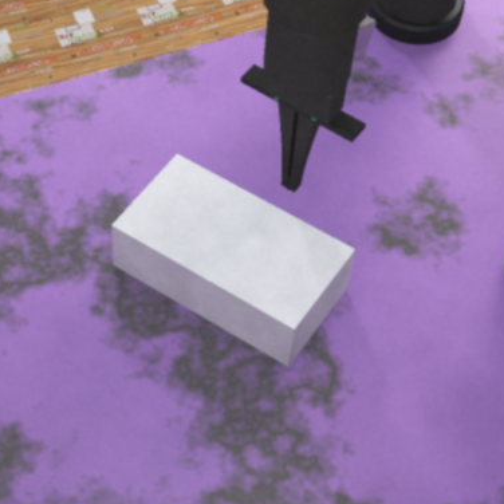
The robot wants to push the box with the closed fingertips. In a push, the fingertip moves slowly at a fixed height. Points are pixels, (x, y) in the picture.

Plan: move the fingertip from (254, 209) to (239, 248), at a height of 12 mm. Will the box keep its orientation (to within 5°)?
Yes.
